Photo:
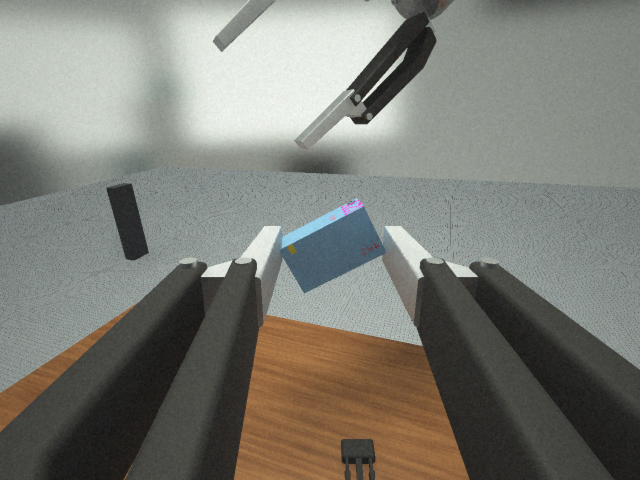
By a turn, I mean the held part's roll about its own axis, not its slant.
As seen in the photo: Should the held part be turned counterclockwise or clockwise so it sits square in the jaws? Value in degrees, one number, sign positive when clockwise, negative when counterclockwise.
28

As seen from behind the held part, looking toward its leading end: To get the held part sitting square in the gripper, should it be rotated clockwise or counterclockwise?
clockwise
